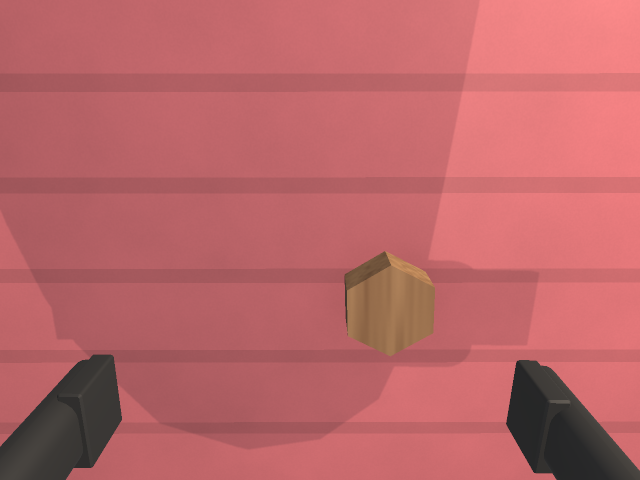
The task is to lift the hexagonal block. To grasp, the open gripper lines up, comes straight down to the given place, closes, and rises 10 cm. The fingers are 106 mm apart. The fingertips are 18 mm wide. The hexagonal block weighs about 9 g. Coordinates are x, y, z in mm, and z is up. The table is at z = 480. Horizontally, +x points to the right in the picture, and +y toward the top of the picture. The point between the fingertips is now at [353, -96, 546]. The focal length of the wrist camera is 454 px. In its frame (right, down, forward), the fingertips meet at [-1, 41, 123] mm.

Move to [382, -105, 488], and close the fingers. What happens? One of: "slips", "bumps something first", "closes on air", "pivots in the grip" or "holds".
holds

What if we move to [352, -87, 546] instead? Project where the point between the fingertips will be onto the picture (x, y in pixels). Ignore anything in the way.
[308, 360]

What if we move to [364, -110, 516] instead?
[346, 370]

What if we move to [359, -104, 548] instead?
[334, 421]

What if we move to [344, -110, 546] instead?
[280, 432]

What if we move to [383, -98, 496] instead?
[394, 312]

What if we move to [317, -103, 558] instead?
[171, 443]
